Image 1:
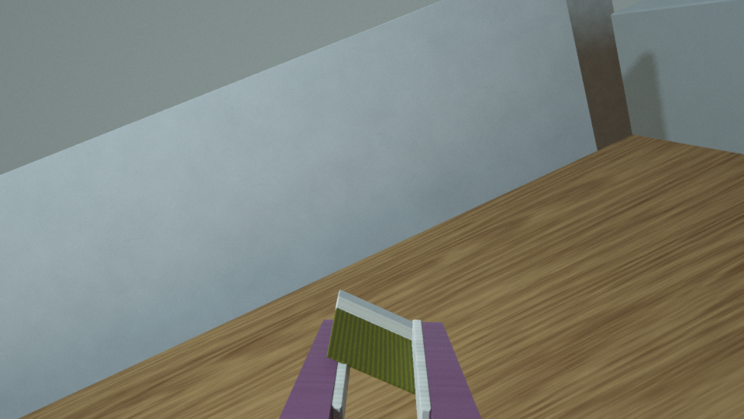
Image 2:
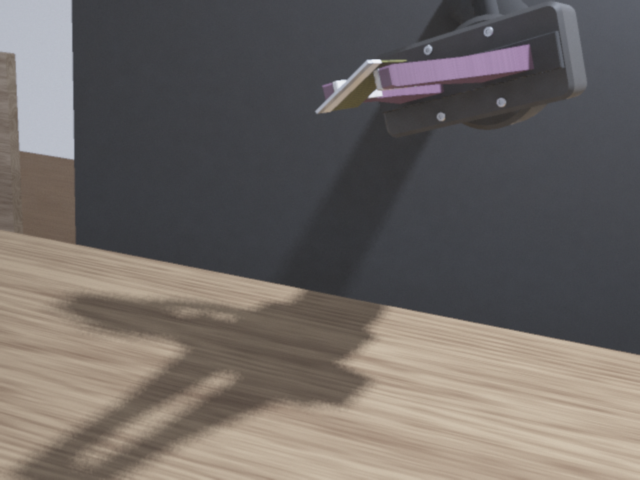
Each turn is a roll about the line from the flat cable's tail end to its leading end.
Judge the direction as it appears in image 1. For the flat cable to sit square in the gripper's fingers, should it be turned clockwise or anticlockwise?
anticlockwise

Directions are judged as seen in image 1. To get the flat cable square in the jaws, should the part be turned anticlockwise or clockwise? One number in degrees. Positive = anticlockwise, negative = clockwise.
+25

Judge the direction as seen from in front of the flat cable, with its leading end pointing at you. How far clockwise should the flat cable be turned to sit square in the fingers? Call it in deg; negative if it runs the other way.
+25

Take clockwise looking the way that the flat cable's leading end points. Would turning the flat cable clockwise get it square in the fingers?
no
